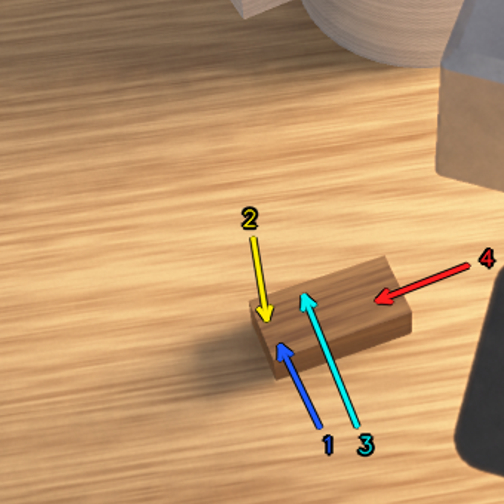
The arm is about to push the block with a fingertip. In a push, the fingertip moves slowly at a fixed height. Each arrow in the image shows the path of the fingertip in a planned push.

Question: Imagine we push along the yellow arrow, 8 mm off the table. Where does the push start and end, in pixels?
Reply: From (253, 238) to (266, 319)

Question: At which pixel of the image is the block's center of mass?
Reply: (330, 317)

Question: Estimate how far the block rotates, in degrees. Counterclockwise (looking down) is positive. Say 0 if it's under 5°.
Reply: 27
